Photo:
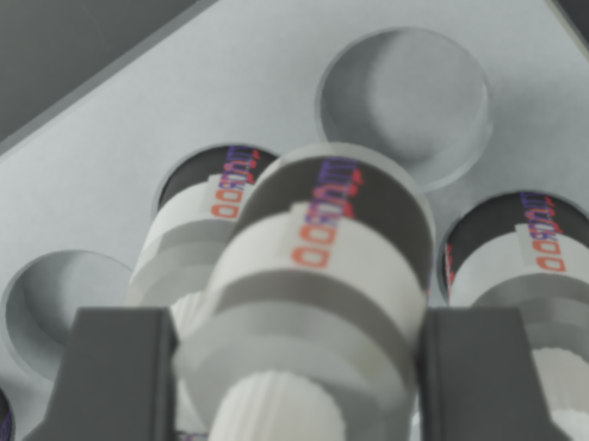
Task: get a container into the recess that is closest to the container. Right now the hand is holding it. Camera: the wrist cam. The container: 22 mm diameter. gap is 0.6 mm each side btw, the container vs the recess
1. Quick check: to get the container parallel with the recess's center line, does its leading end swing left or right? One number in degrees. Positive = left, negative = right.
6
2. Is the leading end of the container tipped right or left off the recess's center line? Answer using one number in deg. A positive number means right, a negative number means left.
6
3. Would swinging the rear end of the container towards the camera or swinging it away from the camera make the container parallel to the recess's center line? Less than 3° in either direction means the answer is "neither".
neither
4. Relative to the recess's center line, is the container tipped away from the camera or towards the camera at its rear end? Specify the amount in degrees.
0°
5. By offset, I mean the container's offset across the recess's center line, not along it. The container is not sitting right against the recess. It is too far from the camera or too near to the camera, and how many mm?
Too far from the camera, by 3 mm.
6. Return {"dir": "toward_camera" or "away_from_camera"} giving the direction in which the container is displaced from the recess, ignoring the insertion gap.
{"dir": "away_from_camera"}
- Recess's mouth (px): [403, 112]
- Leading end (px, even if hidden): [341, 222]
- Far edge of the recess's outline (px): [401, 189]
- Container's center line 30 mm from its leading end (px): [298, 371]
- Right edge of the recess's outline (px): [488, 114]
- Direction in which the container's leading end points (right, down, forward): [0.17, -0.27, 0.95]
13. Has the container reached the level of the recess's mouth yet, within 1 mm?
No
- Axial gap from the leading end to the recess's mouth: 28 mm
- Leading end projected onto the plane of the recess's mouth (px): [348, 128]
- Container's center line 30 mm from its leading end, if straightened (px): [330, 372]
